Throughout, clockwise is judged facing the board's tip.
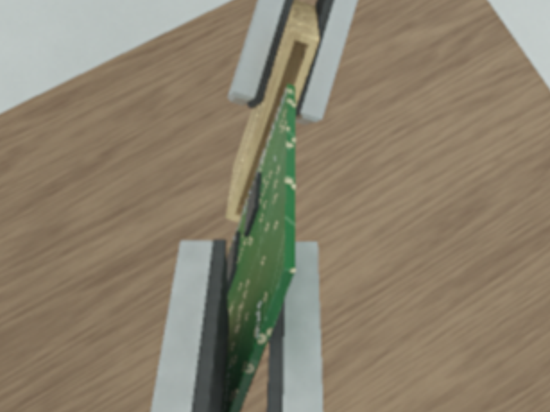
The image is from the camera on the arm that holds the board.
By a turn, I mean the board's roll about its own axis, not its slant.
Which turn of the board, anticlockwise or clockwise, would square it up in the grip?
Clockwise
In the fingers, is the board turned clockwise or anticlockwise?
Anticlockwise
